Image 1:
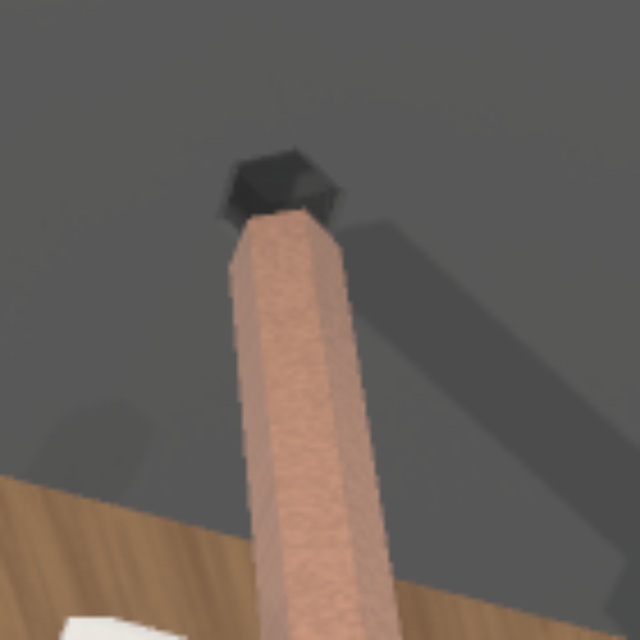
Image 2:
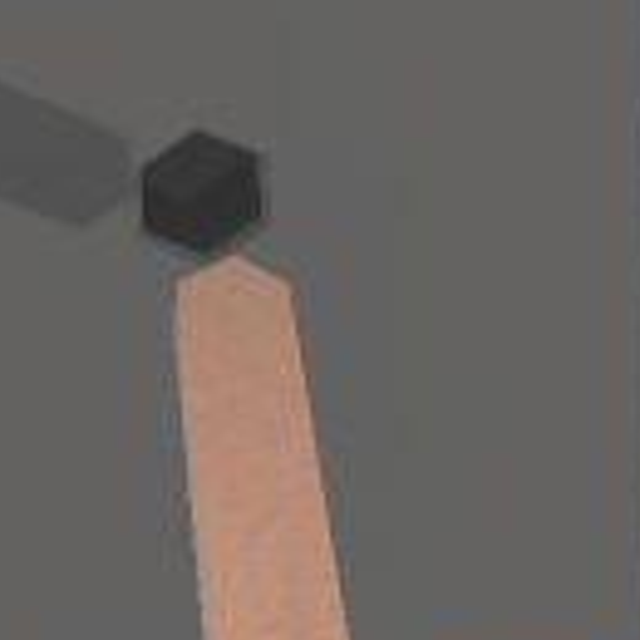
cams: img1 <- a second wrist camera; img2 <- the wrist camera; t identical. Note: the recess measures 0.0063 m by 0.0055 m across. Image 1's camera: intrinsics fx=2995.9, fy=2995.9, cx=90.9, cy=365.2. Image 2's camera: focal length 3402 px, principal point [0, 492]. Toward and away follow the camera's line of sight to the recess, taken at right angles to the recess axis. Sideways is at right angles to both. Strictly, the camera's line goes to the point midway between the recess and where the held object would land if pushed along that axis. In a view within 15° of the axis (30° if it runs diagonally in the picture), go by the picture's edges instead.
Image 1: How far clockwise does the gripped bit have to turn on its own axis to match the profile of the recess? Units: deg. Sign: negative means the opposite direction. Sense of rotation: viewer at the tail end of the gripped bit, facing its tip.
-5
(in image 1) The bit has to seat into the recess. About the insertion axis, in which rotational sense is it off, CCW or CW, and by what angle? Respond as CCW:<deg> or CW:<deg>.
CW:5
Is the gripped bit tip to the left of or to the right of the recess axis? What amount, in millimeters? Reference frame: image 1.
Right, 0.4 mm
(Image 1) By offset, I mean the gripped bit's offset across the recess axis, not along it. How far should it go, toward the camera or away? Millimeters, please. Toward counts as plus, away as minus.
-1.7 mm
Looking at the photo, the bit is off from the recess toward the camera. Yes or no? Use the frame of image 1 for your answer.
Yes
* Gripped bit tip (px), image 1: [284, 253]
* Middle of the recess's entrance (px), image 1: [280, 207]
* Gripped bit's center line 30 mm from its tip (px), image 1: [324, 585]
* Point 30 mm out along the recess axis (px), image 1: [251, 503]
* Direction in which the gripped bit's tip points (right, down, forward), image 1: [0.00, -0.49, 0.87]
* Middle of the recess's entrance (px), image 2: [202, 196]
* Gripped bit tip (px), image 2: [230, 309]
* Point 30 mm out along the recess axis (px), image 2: [319, 507]
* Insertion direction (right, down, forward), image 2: [-0.10, -0.47, 0.88]
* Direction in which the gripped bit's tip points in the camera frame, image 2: [0.00, -0.49, 0.87]
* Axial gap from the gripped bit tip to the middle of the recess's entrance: 8.6 mm
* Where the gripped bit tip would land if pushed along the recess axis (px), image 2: [202, 230]
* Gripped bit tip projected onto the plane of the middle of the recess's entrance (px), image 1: [291, 180]
